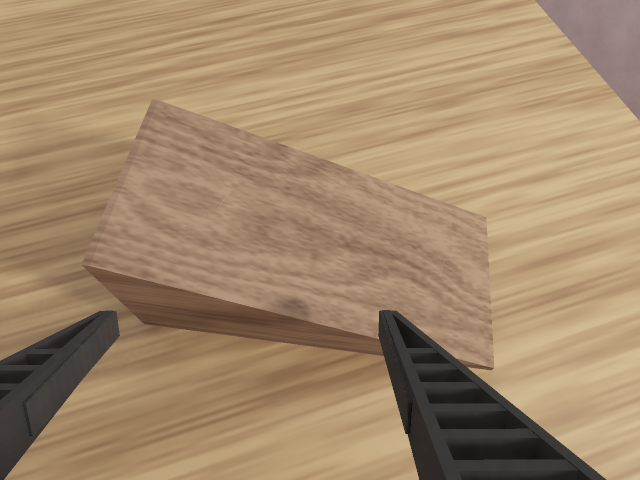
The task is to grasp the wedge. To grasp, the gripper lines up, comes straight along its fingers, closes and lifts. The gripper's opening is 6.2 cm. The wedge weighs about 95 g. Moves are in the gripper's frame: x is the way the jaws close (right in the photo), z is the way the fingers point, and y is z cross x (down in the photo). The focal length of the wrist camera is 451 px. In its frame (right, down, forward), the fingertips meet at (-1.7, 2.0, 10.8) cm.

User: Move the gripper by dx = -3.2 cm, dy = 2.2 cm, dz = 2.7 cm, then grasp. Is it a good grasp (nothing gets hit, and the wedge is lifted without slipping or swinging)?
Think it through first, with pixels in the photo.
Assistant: Open fingertips: (59, 348) and (260, 348)
Their height above the table: 0.6 cm
Way in: clear.
Between the pads: nothing. They close 0.3 cm short of it.
Answer: No

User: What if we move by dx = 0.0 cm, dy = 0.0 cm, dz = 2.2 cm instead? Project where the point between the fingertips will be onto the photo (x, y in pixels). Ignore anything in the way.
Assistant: (259, 287)

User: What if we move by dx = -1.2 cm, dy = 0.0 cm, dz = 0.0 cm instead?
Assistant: (199, 323)

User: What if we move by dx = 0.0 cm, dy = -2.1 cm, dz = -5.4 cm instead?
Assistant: (171, 379)

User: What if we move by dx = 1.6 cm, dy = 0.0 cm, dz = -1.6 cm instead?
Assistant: (314, 358)
